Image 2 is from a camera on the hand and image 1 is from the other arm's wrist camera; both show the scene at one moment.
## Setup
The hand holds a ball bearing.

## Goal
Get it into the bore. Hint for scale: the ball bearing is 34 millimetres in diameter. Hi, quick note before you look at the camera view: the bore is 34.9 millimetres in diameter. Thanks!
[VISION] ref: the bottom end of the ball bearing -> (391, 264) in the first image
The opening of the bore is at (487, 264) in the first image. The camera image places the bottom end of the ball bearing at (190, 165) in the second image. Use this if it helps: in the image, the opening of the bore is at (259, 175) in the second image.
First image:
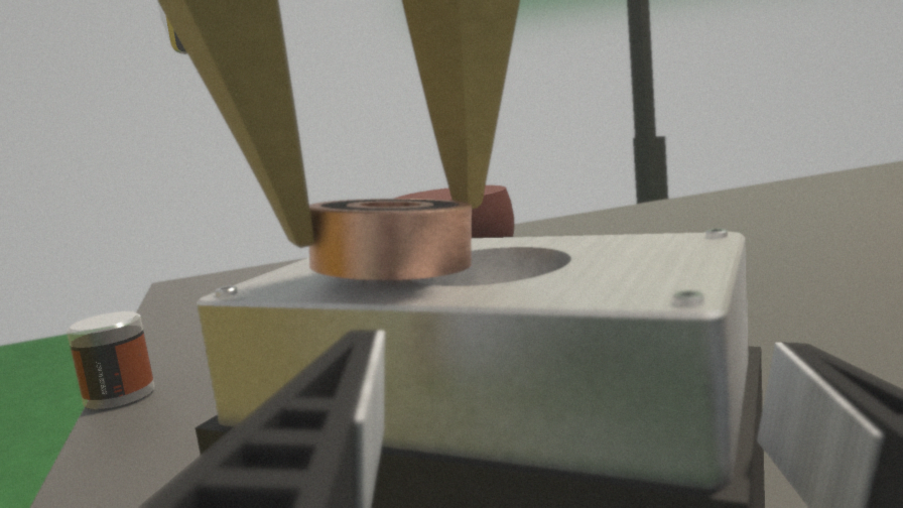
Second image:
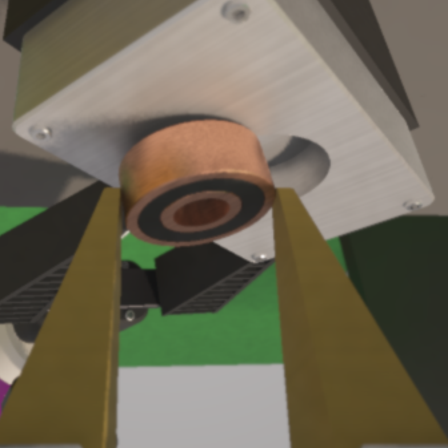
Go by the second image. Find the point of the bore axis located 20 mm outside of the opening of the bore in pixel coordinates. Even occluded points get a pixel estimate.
(272, 248)
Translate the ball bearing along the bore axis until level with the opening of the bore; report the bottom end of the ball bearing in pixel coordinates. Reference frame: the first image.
(392, 274)
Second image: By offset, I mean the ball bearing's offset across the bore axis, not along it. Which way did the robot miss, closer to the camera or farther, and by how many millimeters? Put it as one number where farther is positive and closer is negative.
-12.3 mm
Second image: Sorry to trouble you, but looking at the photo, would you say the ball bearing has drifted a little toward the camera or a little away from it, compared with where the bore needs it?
toward
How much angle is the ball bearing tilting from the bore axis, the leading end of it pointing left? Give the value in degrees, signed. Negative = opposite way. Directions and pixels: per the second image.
6
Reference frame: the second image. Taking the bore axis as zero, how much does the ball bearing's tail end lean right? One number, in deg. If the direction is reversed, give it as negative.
6
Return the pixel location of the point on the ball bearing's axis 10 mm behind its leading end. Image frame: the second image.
(198, 202)
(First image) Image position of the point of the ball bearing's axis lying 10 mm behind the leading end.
(390, 217)
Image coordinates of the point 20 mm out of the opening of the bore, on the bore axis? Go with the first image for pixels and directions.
(478, 170)
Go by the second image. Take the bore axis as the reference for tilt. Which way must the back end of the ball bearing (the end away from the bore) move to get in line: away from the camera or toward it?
Toward it
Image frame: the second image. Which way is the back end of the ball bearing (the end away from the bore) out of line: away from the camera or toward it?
Away from the camera
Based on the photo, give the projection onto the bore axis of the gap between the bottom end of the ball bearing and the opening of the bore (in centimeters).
0.21 cm
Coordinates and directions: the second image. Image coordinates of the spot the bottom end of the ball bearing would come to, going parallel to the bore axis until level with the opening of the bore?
(189, 158)
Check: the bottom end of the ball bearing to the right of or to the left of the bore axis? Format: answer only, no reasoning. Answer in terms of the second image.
Left
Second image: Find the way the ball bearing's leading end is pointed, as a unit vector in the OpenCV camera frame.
[-0.16, -0.83, 0.53]
